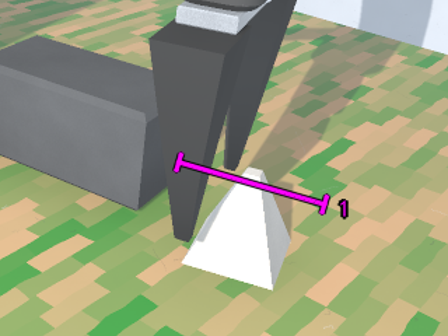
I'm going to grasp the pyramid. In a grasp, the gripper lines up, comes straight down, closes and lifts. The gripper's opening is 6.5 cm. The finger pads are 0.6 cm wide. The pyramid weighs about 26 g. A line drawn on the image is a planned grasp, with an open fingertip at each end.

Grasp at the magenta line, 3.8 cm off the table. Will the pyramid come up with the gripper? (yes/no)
yes
